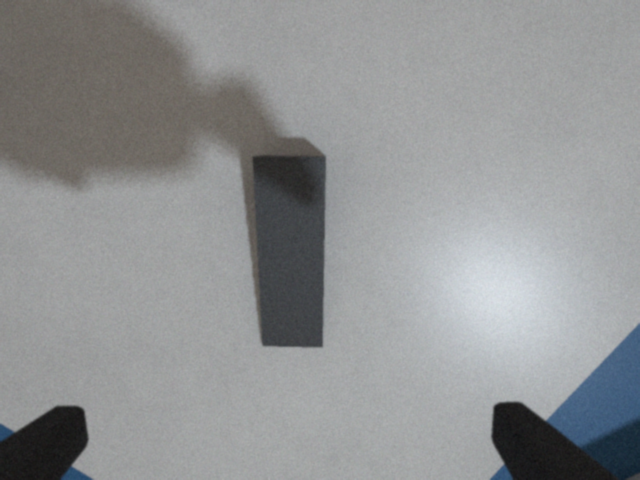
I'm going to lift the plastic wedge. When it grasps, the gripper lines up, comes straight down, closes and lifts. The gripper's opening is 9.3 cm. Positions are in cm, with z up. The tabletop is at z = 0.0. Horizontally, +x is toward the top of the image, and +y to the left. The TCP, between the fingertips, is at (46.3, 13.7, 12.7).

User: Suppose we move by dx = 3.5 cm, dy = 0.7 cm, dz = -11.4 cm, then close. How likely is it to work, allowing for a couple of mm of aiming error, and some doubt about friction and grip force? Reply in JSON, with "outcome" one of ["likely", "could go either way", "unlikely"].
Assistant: {"outcome": "likely"}
